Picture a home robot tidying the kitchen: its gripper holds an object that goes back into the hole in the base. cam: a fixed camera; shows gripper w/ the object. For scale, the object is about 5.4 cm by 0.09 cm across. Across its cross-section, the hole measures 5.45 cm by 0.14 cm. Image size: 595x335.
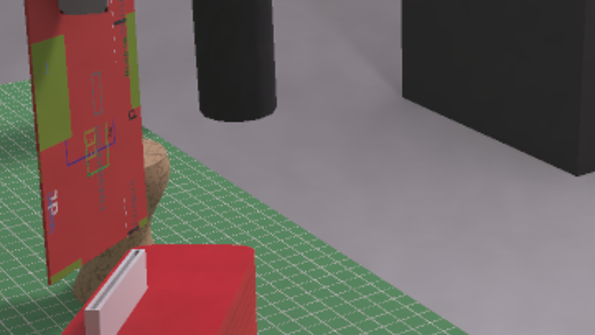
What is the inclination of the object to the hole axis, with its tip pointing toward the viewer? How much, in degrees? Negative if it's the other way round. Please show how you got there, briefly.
If it were straight, the object would be seen about 74° from end-on
It's seen about 71° from end-on
Its back end leans 74 - 71 = 3° toward the viewer, so its tip points away from the viewer
Answer: -3

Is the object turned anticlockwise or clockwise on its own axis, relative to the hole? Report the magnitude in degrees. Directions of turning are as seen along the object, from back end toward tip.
Clockwise, 16°
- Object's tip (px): [101, 252]
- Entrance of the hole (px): [117, 277]
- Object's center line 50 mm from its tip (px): [88, 78]
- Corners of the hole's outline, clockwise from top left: [135, 251], [139, 251], [96, 307], [91, 307]
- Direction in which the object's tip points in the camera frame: [-0.01, 0.96, 0.29]
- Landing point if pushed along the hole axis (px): [102, 277]
